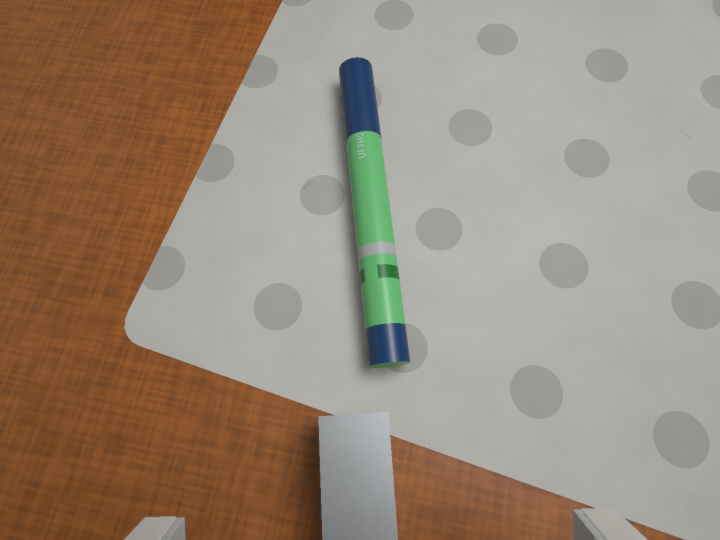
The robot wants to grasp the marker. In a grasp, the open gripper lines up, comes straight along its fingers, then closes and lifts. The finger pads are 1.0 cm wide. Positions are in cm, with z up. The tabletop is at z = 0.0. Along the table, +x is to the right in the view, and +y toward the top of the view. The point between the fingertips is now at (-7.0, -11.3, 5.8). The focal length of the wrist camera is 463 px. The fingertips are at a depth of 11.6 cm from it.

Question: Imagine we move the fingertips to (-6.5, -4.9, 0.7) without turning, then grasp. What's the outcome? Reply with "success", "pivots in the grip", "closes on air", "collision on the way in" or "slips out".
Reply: success
